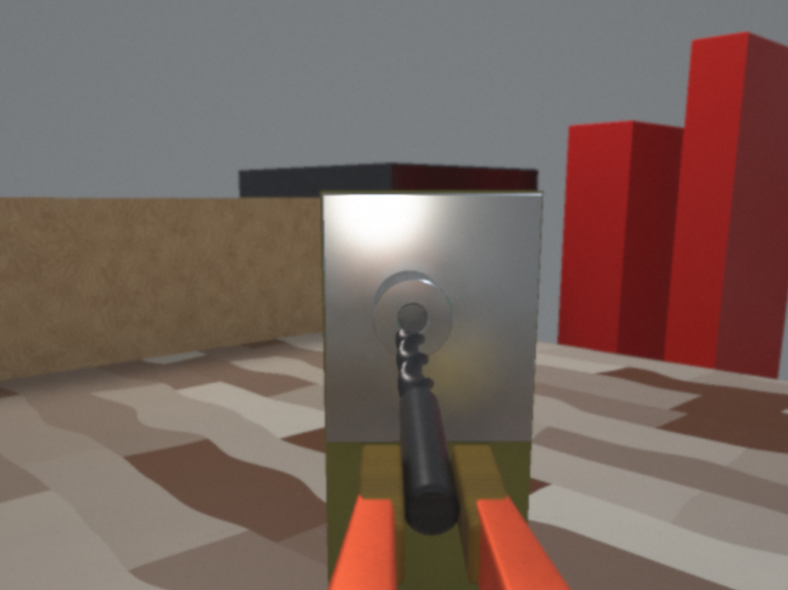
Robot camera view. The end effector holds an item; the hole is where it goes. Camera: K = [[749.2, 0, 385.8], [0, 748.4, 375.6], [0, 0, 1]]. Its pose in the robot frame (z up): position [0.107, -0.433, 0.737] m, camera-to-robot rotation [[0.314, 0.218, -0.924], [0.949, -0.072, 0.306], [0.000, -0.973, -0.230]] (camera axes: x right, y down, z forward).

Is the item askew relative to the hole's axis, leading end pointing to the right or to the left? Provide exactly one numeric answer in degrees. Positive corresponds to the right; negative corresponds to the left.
+1

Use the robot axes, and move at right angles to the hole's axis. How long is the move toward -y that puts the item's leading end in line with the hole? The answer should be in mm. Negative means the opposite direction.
-2

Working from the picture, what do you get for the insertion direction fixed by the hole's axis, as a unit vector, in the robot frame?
[-0.95, 0.30, 0.00]

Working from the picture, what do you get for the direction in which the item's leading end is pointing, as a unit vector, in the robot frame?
[-0.95, 0.31, 0.06]

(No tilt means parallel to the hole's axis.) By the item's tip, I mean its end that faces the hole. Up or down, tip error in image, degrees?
Up 3°

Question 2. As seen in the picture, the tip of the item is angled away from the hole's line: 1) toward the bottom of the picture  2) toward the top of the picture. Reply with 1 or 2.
2

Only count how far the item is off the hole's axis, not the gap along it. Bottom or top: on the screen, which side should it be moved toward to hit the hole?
bottom

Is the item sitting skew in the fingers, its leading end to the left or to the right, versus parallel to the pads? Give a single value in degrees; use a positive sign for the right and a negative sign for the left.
0

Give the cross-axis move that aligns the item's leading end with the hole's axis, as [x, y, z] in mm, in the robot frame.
[0.7, 2.3, -1.5]

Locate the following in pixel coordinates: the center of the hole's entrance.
[413, 319]

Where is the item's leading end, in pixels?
[409, 338]

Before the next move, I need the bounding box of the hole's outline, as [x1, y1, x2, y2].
[398, 305, 427, 333]

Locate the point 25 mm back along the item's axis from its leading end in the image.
[413, 367]

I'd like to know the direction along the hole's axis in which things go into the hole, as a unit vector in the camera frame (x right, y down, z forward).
[-0.01, -0.23, 0.97]

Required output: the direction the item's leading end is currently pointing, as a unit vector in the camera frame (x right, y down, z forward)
[0.00, -0.29, 0.96]

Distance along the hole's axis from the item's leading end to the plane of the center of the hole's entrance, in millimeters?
Can't tell exactly when looking along the axis: about 22 to 44 mm. A side view would help.

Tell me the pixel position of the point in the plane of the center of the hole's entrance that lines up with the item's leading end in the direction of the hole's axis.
[404, 314]

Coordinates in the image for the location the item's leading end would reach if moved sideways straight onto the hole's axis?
[420, 344]

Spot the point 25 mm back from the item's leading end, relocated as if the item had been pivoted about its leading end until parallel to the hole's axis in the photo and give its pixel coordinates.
[415, 360]

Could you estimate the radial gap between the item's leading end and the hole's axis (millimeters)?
3
